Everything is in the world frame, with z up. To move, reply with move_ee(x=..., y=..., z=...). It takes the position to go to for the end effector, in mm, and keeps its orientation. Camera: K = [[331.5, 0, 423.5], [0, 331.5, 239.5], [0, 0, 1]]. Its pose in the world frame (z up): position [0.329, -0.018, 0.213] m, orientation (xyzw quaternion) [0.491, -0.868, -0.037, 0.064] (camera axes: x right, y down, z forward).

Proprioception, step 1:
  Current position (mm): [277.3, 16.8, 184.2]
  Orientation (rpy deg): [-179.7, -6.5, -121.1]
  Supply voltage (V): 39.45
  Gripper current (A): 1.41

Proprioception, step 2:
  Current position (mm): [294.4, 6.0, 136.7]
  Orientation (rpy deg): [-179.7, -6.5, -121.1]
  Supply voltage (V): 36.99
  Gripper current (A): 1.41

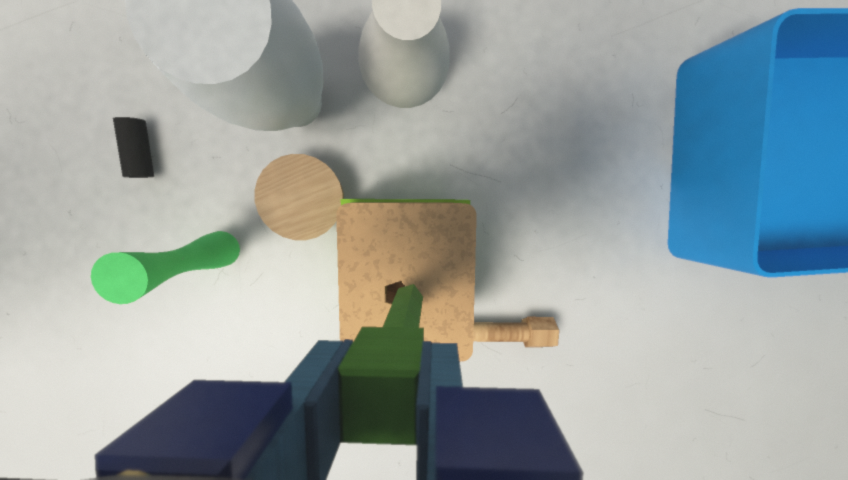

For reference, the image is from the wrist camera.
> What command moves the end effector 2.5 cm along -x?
move_ee(x=269.4, y=6.0, z=136.7)

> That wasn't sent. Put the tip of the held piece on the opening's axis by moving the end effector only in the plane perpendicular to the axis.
move_ee(x=297.8, y=10.4, z=136.7)

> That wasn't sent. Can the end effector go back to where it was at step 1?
move_ee(x=277.3, y=16.8, z=184.2)
